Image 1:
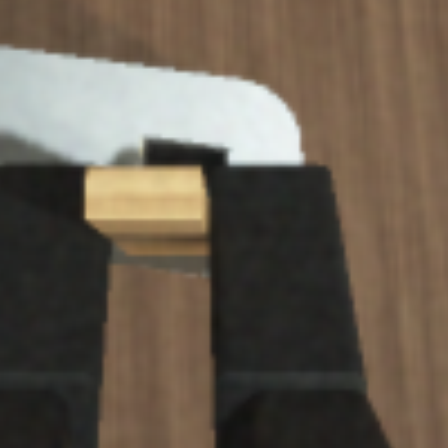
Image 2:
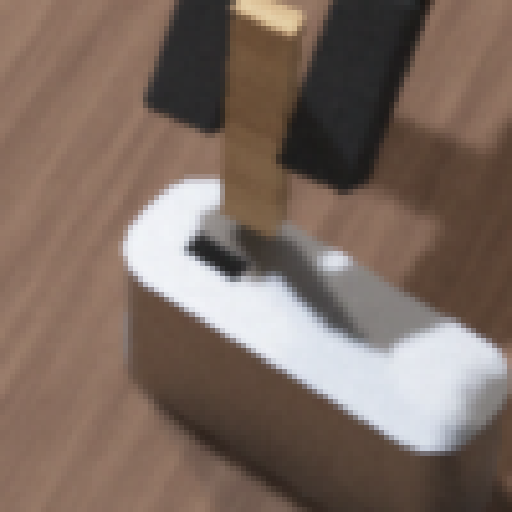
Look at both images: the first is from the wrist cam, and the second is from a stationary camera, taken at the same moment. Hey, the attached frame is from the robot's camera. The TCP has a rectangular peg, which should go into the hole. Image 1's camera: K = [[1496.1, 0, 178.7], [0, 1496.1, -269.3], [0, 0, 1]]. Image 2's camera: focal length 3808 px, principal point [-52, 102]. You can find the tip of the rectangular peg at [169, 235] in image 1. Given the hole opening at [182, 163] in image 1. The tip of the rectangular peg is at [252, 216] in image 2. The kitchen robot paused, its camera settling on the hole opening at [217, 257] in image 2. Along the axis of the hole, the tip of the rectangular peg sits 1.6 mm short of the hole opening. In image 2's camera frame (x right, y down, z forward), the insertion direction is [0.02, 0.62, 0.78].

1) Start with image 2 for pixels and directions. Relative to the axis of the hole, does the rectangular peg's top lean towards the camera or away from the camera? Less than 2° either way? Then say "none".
towards

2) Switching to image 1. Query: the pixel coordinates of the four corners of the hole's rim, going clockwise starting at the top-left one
[144, 138], [226, 150], [222, 188], [138, 177]

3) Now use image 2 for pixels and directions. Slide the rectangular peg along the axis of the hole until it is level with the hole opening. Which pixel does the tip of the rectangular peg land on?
[251, 223]

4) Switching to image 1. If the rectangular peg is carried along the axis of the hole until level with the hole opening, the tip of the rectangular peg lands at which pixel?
[170, 236]

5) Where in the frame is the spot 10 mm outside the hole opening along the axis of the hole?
[182, 155]

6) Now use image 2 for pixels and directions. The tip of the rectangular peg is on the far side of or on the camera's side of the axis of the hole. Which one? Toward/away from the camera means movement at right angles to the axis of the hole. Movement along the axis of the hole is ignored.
far side

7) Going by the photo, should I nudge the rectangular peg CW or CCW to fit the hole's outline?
Nudge it 8° CW.

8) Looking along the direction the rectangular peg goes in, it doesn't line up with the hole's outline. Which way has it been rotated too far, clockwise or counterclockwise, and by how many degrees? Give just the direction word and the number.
counterclockwise 8

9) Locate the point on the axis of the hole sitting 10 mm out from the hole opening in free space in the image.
[220, 210]

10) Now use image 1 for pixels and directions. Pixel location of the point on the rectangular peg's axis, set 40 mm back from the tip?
[146, 198]

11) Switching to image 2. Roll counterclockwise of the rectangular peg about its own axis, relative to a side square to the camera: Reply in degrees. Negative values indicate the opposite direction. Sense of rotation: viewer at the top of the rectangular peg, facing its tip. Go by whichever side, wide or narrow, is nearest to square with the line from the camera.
-25

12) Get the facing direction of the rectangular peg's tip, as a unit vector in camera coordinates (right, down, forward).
[0.02, 0.58, 0.81]

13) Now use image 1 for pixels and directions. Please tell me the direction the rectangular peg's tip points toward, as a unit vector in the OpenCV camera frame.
[0.04, 0.38, 0.92]

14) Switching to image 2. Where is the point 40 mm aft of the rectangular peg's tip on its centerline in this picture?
[267, 32]

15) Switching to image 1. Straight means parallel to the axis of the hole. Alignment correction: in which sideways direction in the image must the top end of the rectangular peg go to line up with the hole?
Right

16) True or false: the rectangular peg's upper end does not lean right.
true

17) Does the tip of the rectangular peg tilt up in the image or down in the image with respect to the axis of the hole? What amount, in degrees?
down, 2°

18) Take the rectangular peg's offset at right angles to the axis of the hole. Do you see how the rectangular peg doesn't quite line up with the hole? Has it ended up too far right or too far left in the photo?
It's ended up too far left.
